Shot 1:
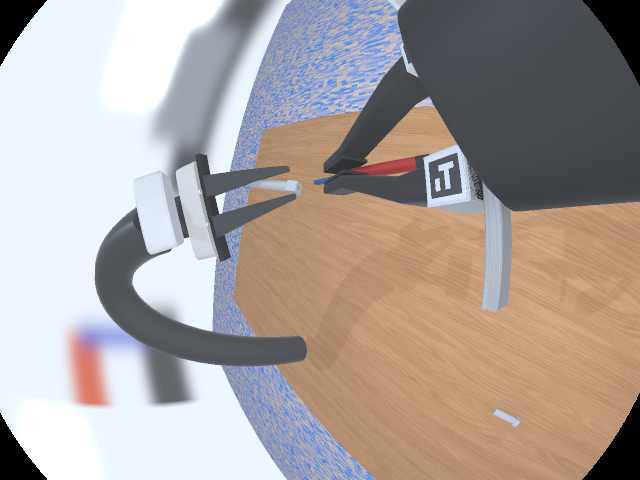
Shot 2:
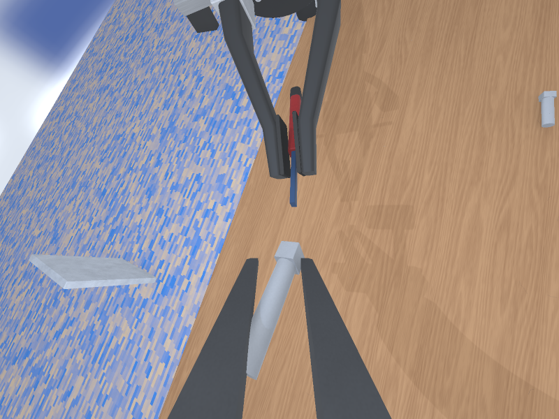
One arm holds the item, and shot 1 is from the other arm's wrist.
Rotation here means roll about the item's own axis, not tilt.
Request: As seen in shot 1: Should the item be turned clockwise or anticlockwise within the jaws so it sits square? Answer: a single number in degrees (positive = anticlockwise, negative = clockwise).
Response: 19
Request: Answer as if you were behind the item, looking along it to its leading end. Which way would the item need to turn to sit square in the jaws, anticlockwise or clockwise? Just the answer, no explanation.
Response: Clockwise
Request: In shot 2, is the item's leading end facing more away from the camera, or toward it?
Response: Away
